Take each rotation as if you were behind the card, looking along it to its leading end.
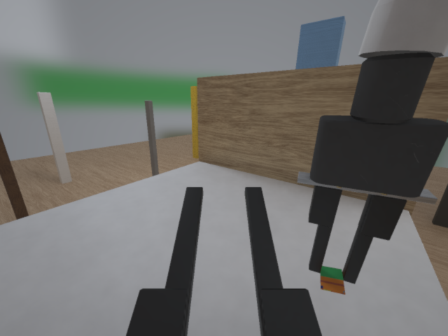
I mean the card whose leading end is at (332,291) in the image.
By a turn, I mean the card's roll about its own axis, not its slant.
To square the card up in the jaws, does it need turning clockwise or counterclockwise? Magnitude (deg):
10.4 degrees counterclockwise
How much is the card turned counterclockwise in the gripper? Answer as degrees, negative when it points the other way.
-10.4
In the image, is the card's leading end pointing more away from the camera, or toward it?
Toward
